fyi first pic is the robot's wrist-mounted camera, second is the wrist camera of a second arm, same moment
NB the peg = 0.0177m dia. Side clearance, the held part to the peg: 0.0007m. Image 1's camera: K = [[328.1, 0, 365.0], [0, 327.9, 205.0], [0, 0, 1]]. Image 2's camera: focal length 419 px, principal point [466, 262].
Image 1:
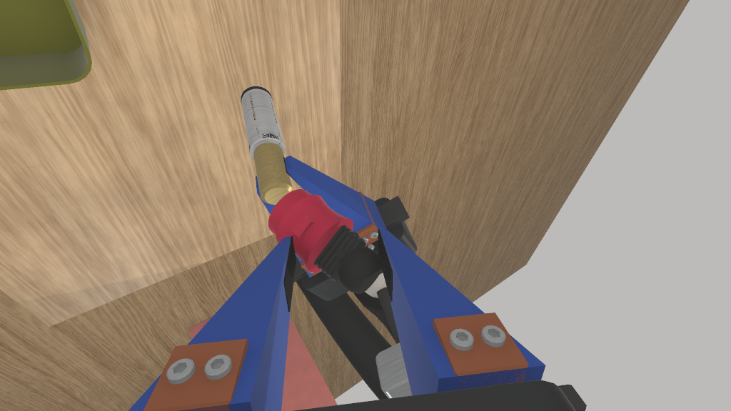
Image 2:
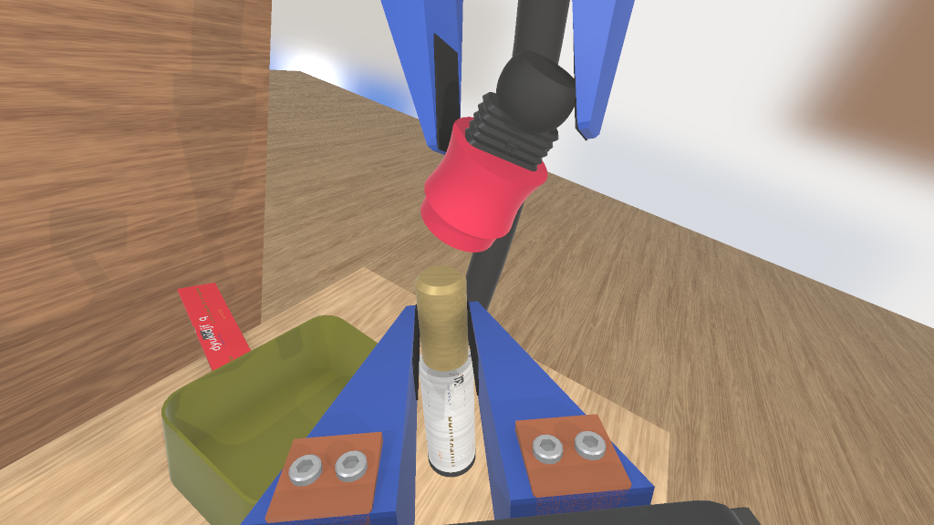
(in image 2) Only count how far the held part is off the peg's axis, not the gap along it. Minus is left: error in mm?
6.9 mm
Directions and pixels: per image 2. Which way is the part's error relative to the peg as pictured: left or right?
Right
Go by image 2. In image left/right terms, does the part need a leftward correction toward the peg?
Yes
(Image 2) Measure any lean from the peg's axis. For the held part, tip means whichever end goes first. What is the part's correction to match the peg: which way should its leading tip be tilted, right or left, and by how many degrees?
Right, 26.3 degrees
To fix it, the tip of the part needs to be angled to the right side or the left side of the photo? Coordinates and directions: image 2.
It needs to be angled to the right side.
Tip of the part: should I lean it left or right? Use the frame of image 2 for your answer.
Right.
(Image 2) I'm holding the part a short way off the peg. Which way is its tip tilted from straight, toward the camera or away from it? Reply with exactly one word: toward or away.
away
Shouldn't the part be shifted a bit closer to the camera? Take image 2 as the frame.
Yes
